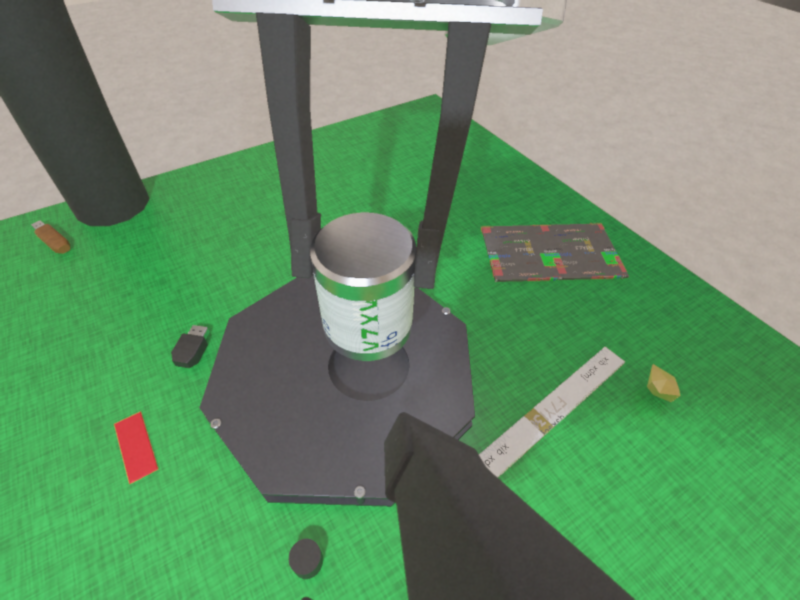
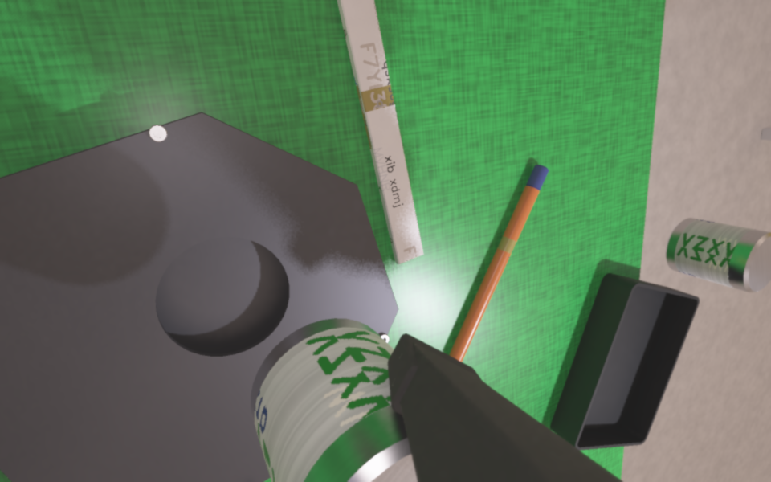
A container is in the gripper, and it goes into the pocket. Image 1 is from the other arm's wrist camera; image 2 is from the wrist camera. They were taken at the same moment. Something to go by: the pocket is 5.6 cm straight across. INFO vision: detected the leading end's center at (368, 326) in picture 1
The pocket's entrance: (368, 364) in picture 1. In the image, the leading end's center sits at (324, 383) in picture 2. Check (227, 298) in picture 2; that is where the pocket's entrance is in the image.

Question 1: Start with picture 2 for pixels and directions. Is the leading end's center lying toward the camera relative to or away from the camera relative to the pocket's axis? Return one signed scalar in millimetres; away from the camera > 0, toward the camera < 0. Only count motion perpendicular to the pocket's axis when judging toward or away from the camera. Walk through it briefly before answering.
Picture 2: leading end at (324, 383), pocket at (227, 298)
Picture 1: leading end at (368, 326), pocket at (368, 364)
Let g be the gap along the axis, d the offset away from picture 2's camera, and s the offset to the right in picture 2
s ≈ 17.4 mm
In picture 2 it looks 36.7 mm out along the axis: 0.38 g + 0.92 d - 0.1 s = 36.7
In picture 1 it looks 20.3 mm out along the axis: 0.54 g - 0.52 d - 0.66 s = 20.3
Solving: g = 70.9 mm, d = 12.5 mm
=> 12.5
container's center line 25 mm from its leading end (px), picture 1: (366, 295)
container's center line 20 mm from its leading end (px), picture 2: (346, 420)
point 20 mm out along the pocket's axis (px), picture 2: (233, 316)
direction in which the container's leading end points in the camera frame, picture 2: [-0.45, -0.24, 0.86]
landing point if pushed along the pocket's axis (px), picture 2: (274, 303)
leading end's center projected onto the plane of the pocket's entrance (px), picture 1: (371, 391)
